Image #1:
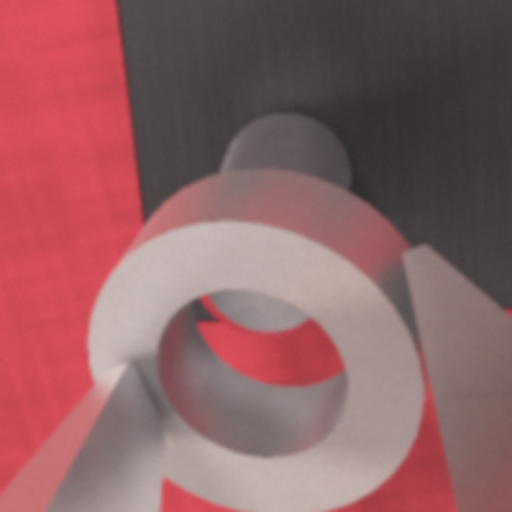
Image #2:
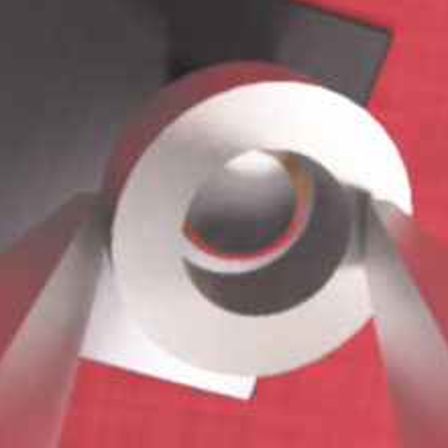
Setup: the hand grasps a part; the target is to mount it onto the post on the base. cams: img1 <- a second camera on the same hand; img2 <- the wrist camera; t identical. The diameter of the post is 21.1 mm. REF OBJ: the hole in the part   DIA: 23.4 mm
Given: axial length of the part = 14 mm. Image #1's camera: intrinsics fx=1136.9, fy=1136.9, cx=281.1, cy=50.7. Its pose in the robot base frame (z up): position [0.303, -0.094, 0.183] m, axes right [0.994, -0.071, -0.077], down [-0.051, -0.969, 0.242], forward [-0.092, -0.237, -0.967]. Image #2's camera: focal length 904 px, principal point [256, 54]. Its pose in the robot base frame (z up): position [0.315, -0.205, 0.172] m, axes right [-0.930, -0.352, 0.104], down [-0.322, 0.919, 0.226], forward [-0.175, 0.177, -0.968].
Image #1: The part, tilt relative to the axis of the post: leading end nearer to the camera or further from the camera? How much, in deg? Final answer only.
7° nearer

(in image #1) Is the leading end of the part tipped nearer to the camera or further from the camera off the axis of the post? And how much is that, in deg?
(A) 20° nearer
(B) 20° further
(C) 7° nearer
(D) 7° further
C

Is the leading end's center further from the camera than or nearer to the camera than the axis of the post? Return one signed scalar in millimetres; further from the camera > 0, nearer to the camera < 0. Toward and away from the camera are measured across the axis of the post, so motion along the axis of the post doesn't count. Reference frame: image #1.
2

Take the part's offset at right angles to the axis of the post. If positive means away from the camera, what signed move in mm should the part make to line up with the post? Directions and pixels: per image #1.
-2 mm

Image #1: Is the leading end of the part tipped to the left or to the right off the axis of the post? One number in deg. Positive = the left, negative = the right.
-8

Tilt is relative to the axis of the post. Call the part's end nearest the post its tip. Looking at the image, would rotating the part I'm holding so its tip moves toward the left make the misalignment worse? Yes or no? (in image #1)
No
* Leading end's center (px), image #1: [278, 310]
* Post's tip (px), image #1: [266, 273]
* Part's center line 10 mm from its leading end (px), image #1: [259, 355]
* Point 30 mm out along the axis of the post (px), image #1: [241, 393]
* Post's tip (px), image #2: [241, 203]
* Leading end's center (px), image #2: [239, 197]
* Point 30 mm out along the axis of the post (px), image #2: [263, 298]
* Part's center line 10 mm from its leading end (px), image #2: [259, 222]
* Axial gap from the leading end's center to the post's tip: 6 mm
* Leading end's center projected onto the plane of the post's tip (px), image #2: [236, 184]
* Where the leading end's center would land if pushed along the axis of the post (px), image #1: [281, 291]

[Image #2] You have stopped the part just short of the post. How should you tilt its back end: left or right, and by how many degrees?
Left, 11°

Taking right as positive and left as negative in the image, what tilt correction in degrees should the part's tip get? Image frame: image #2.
11°
